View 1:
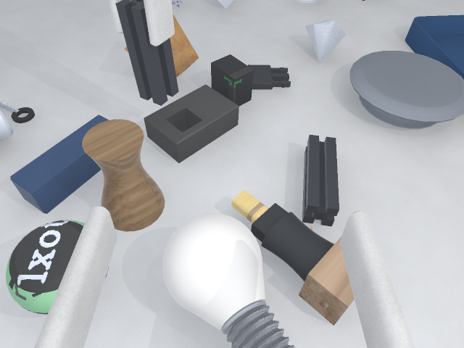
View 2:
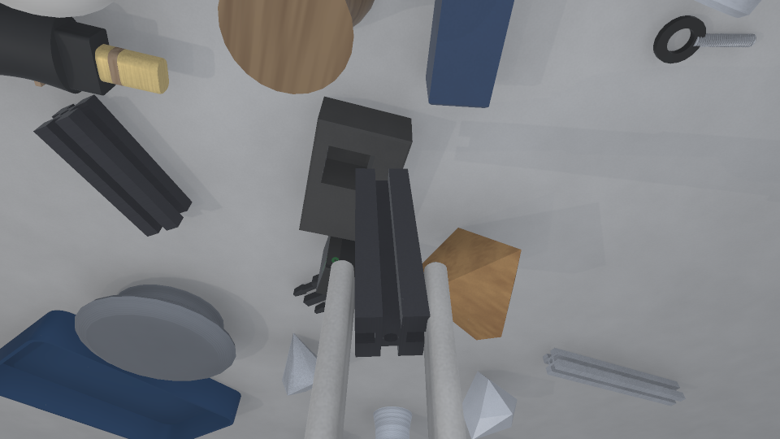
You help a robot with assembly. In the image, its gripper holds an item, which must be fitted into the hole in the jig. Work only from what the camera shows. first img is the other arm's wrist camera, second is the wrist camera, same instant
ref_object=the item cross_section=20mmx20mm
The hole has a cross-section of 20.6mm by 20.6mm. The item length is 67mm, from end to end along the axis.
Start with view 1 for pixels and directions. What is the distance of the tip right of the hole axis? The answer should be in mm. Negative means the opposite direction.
-16
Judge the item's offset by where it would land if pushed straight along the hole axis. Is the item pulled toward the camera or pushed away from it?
pushed
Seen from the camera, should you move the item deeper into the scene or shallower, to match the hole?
Shallower
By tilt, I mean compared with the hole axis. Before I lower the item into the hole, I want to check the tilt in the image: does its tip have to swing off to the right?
No
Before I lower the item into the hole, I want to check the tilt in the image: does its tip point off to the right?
Yes
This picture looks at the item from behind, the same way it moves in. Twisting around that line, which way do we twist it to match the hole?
Clockwise.
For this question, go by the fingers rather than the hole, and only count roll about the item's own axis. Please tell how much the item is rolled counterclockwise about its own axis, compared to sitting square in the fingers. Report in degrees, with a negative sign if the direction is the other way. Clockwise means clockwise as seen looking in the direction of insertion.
-2
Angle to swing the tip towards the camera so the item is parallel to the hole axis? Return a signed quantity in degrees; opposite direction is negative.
-3
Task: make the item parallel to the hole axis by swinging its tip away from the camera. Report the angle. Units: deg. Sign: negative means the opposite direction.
3
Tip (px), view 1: (159, 94)
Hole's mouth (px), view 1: (184, 119)
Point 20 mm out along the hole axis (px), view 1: (182, 98)
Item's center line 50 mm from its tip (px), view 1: (145, 28)
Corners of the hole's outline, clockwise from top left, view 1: (165, 119), (185, 107), (202, 120), (182, 132)
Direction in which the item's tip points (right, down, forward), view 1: [0.03, 0.68, 0.73]
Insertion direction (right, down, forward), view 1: [-0.03, 0.65, 0.76]
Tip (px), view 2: (380, 189)
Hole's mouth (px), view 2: (347, 169)
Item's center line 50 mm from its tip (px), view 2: (387, 289)
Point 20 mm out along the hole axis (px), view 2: (342, 198)
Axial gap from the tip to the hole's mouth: 21 mm
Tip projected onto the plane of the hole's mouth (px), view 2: (382, 158)
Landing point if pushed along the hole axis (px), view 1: (163, 117)
